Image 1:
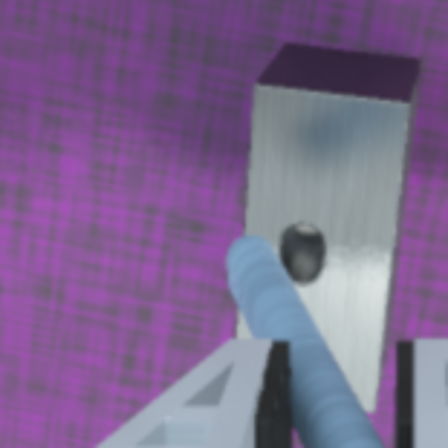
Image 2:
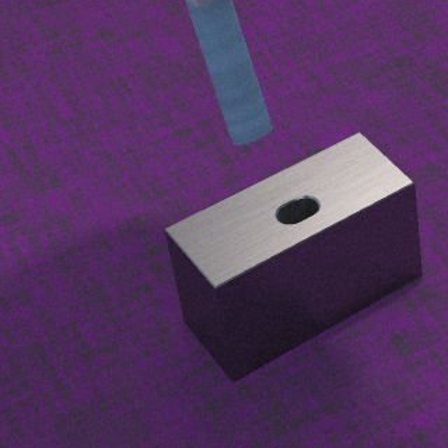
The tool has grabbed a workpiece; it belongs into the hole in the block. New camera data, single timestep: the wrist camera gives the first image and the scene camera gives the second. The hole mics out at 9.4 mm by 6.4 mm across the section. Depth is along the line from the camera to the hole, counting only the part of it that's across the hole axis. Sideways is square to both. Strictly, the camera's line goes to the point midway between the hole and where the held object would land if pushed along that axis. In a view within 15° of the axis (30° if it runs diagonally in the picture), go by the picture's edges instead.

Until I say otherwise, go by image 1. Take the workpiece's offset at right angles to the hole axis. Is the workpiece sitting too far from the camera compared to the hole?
No

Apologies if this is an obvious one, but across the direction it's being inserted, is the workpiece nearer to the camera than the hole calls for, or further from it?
nearer

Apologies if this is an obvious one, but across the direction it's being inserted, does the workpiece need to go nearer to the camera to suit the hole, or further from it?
further

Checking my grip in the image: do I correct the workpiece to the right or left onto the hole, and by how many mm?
Right, 5.8 mm

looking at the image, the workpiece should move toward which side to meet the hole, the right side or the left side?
the right side

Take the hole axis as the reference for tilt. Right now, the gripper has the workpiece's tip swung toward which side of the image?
Left

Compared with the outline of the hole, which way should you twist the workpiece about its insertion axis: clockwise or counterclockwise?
Twist it clockwise.

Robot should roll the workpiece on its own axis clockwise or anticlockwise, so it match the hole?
clockwise

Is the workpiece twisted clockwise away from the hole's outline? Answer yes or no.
No
